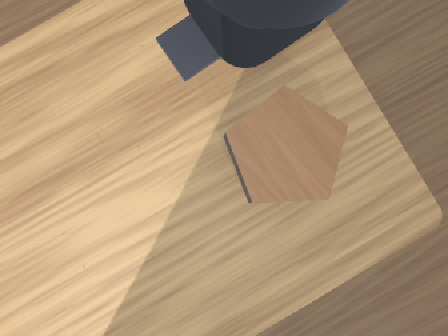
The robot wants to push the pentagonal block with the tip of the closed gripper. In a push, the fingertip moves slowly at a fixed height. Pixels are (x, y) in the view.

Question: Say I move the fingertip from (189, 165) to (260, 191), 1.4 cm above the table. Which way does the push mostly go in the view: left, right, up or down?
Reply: right

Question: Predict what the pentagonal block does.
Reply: It slides, and turns counterclockwise by about 25° (seen from above).
